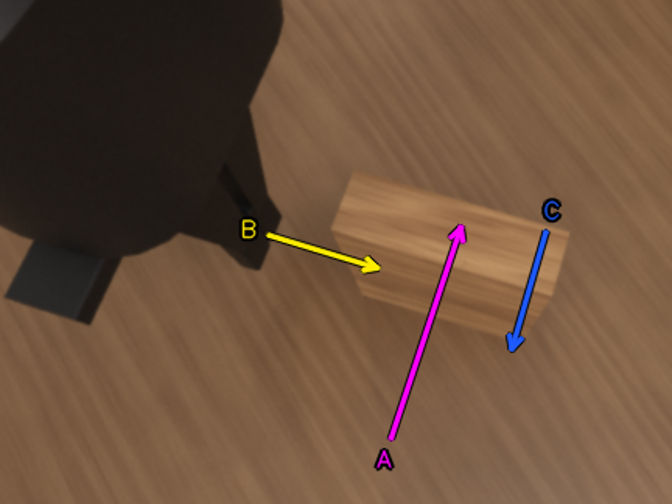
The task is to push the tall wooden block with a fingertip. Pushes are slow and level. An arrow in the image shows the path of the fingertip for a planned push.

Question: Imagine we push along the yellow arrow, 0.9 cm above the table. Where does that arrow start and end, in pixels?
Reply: From (268, 235) to (377, 268)

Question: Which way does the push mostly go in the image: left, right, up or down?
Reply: right

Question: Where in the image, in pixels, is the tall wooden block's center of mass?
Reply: (449, 268)

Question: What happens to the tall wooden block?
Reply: It slides along with almost no turn.
